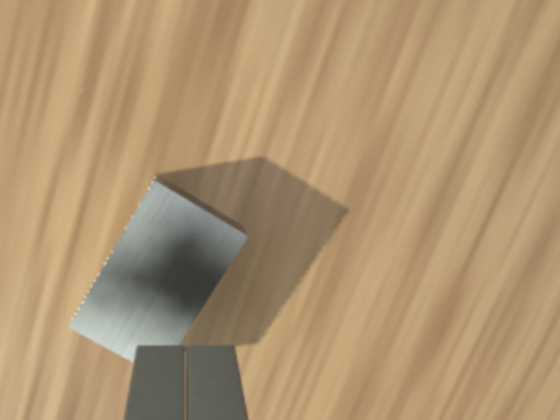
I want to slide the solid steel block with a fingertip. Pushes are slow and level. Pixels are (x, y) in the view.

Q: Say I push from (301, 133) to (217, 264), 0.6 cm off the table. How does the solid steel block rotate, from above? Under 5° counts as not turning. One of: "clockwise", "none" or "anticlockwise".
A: clockwise
